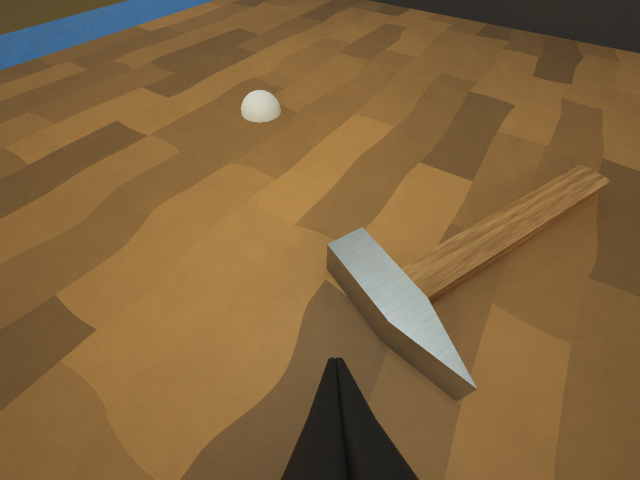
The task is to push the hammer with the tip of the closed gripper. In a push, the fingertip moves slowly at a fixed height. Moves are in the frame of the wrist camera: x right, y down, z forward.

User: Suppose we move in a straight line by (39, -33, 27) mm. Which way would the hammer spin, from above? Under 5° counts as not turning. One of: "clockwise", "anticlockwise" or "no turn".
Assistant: no turn

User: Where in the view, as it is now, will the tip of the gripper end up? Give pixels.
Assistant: (394, 291)
